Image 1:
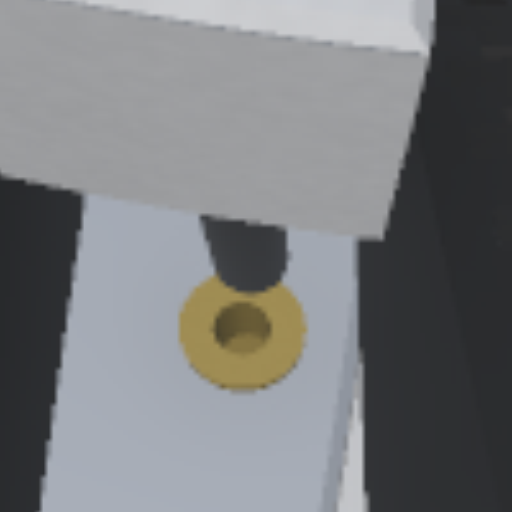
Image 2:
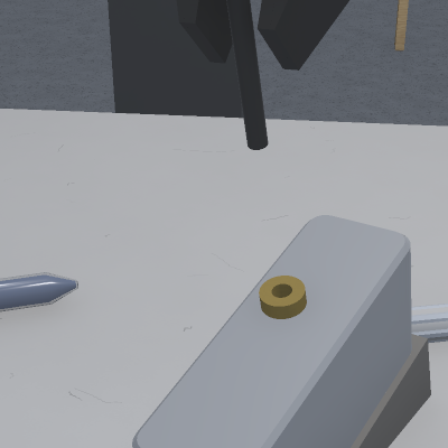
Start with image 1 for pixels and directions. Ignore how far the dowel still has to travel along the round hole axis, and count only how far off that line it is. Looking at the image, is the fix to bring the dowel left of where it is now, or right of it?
The fix is to bring it left.

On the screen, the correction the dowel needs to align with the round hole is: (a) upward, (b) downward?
(a) upward

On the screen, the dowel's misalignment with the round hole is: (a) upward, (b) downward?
(b) downward

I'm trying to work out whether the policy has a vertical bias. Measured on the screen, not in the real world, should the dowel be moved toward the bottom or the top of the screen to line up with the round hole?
Top

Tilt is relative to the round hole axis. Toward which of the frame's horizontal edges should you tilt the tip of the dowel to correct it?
Toward the top edge

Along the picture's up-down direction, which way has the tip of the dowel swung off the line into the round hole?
Downward
